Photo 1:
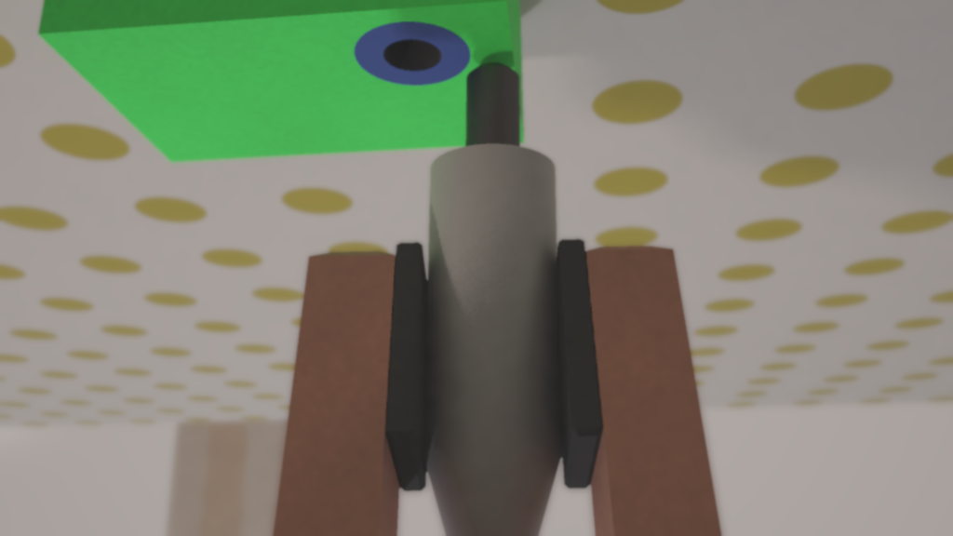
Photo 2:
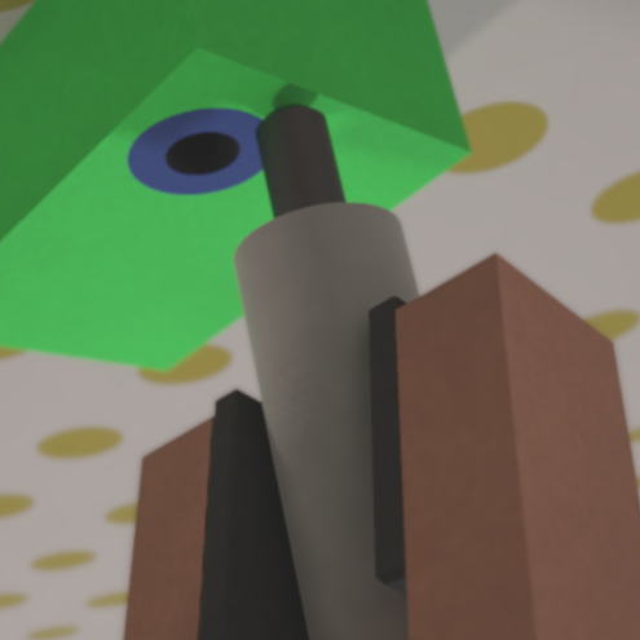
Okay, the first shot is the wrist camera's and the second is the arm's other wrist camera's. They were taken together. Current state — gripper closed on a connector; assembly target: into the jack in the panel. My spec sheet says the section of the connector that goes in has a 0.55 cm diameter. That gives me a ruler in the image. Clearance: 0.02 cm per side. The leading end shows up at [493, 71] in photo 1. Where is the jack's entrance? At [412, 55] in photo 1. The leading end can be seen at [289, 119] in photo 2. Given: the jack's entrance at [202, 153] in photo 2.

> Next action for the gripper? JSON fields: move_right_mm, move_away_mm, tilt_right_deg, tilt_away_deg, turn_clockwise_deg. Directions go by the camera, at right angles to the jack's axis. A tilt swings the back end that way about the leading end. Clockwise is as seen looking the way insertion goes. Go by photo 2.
{"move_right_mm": -7.0, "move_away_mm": 4.4, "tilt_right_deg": 0, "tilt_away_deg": -2, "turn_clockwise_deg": 0}
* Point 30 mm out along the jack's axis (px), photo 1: [407, 341]
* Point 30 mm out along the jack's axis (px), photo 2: [272, 513]
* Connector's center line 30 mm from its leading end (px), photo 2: [375, 496]
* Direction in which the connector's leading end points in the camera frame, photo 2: [-0.21, -0.92, 0.34]
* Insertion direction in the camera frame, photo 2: [-0.20, -0.91, 0.37]
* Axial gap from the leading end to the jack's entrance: 1.4 mm
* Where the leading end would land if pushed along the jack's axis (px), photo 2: [285, 103]
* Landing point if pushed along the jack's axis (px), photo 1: [492, 60]
